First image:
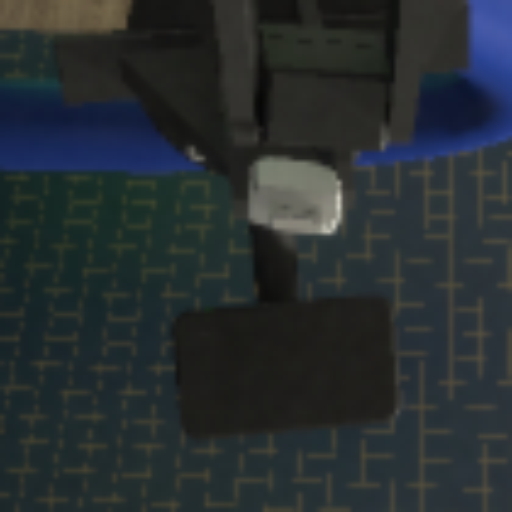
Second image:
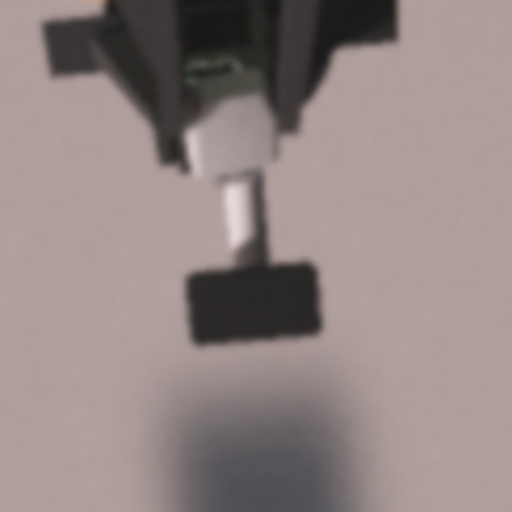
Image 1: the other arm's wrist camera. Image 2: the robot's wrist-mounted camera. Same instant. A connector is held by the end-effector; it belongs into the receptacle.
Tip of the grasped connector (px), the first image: (296, 225)
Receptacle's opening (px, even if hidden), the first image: (314, 63)
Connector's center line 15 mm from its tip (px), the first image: (293, 191)
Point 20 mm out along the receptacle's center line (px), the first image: (304, 30)
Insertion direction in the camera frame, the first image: [0.08, 0.50, -0.86]
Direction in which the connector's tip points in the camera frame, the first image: [0.06, 0.50, -0.86]
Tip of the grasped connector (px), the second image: (234, 179)
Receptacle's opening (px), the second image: (212, 72)
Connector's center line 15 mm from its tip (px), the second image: (232, 124)
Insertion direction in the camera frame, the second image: [0.02, 0.39, 0.92]
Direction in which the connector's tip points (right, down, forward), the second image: [0.04, 0.39, 0.92]
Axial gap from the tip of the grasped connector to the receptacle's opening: 2 mm
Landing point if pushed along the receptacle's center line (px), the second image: (234, 186)
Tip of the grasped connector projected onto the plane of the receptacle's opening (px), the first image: (297, 230)
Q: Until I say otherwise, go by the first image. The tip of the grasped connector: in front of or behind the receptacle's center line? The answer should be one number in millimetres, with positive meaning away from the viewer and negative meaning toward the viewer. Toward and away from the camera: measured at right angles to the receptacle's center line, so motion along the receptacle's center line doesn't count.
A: 23
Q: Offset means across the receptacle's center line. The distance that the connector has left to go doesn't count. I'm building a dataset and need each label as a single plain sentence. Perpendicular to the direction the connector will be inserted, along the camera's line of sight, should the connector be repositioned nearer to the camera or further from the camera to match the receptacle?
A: It should be repositioned nearer to the camera.
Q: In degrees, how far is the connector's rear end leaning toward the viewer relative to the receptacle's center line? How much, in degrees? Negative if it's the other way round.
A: 0
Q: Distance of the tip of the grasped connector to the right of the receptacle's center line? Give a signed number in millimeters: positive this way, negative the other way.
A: -7
